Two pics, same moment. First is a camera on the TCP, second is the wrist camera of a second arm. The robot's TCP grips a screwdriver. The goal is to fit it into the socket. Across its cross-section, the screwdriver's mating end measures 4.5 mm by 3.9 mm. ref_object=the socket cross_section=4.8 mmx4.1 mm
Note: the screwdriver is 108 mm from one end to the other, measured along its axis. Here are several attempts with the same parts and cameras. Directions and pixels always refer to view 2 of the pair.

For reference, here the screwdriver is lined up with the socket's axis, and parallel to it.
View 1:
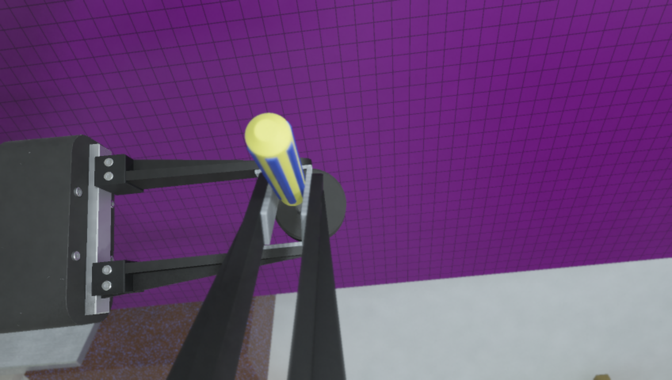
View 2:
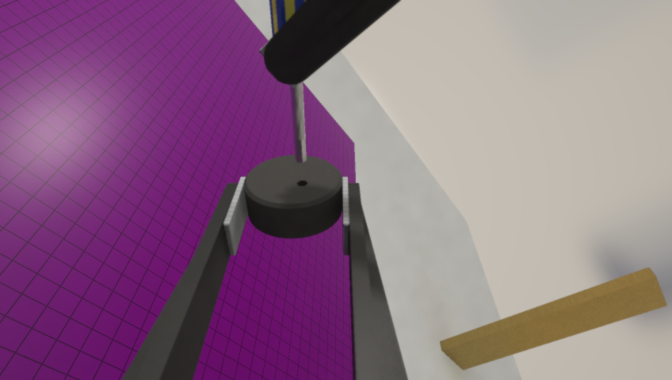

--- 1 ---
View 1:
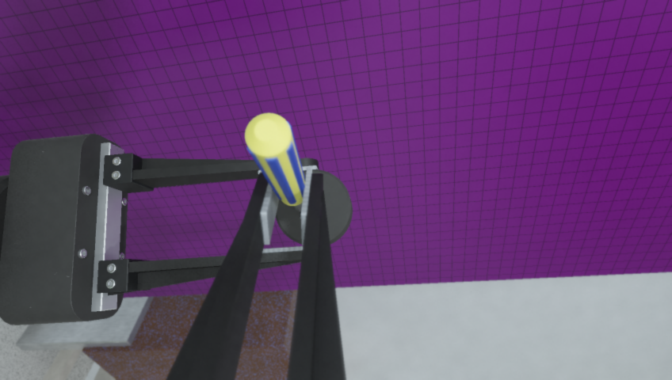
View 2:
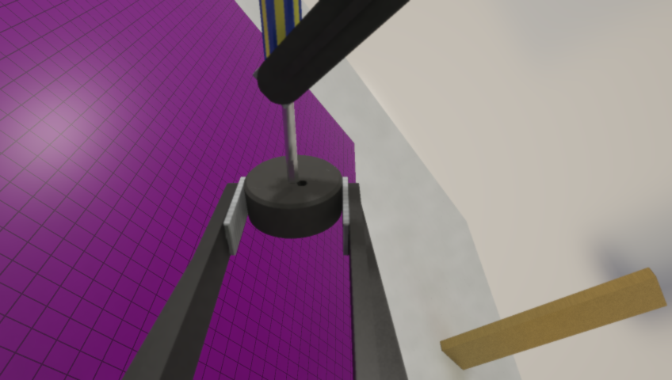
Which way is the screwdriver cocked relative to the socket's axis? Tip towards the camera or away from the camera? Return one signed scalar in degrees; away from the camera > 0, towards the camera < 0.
-6
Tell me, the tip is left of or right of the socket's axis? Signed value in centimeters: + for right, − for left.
-0.36
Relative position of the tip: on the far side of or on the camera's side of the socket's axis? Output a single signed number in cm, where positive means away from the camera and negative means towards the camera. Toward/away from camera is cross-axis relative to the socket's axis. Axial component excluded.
-0.11
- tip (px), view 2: [293, 181]
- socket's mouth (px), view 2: [302, 183]
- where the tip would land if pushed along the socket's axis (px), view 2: [293, 185]
